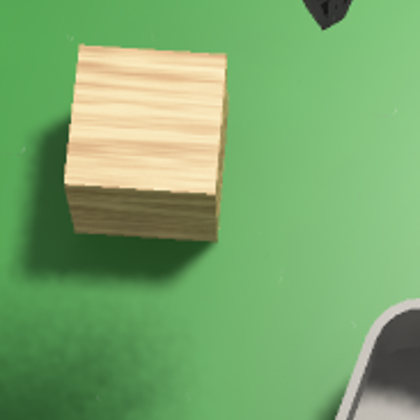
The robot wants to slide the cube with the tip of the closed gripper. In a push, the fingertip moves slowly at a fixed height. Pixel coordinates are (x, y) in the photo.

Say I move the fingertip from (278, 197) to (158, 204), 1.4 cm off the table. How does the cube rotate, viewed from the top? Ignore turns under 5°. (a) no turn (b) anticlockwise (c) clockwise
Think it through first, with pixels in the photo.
In the photo, it goes mostly left.
The center of mass is at (149, 145). Projected to the push's height, it's at (151, 158).
The push's line passes below the center of mass.
Pushing left, below the center of mass, turns it clockwise.
Answer: c
